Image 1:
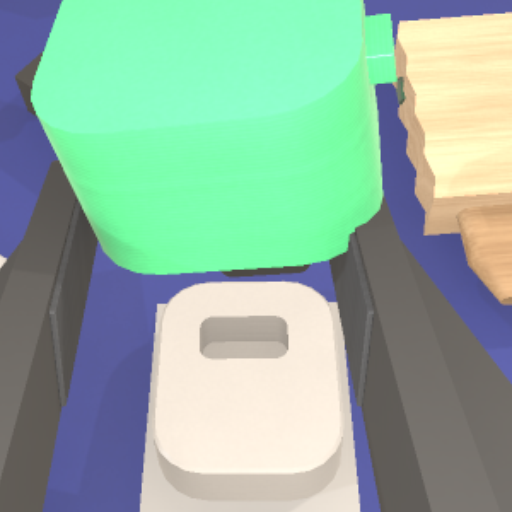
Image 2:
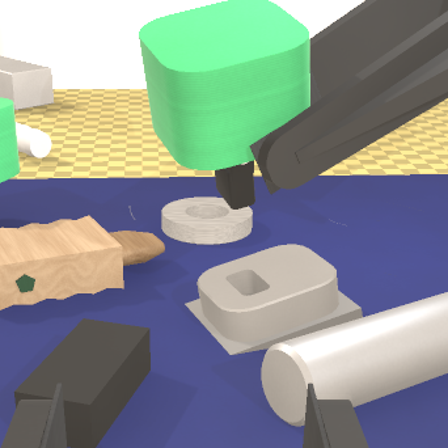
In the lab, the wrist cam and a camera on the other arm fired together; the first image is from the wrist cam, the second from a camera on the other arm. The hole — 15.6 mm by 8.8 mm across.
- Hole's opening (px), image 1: (243, 337)
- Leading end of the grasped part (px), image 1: (266, 257)
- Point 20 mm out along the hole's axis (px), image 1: (239, 267)
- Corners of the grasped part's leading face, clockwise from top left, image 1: (226, 242), (309, 236), (309, 272), (222, 278)
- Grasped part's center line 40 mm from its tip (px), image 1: (208, 56)
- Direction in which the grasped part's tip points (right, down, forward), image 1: [0.22, 0.70, 0.68]
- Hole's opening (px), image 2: (247, 282)
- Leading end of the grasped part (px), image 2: (235, 196)
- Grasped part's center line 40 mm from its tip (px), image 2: (223, 55)
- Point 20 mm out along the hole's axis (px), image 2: (238, 219)
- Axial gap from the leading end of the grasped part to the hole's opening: 24.8 mm
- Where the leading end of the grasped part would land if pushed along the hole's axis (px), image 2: (247, 274)
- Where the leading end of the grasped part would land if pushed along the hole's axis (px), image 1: (268, 346)
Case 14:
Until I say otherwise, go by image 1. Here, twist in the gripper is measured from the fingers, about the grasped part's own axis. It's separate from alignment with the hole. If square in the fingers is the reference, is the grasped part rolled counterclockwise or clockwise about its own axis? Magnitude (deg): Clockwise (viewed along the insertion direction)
Clockwise, 5°
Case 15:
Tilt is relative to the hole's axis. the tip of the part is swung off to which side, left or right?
right
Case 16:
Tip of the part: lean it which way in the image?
Left
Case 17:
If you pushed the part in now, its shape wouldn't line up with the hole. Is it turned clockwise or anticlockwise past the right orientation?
It's turned clockwise past it.
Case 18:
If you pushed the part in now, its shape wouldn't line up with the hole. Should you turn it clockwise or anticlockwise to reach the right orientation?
Turn it anticlockwise.
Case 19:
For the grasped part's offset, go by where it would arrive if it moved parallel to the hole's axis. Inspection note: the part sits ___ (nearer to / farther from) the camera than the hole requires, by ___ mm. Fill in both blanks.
Nearer to, 2.0 mm
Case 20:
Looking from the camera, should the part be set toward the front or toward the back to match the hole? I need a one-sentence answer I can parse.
It should be set toward the back.
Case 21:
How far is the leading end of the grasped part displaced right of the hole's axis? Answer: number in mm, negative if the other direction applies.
4.3
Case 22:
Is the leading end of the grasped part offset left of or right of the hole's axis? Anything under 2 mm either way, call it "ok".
Right
